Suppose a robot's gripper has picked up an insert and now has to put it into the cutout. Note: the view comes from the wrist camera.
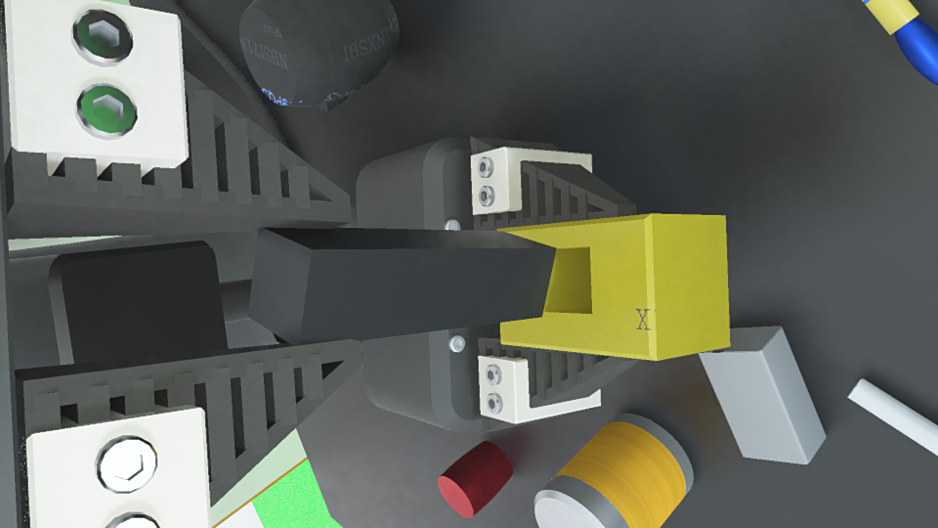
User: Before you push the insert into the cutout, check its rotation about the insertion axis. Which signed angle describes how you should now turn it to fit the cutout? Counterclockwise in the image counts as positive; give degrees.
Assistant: +17°

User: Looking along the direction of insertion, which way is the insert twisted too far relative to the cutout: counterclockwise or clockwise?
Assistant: clockwise

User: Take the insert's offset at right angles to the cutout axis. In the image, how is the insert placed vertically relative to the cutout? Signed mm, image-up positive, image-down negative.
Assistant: +2.2 mm

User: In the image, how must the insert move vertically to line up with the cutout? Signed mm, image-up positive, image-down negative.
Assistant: -2.2 mm

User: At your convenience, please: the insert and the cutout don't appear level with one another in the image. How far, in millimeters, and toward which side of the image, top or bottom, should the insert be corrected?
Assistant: Toward the bottom, 2.2 mm

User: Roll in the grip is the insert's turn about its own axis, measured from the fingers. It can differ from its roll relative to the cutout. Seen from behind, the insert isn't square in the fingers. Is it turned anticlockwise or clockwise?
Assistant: clockwise

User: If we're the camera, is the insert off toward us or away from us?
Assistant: toward us

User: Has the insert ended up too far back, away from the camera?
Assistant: No

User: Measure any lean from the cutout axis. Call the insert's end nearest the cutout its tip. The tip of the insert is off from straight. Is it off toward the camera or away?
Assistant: away

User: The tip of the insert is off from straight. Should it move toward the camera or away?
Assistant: toward
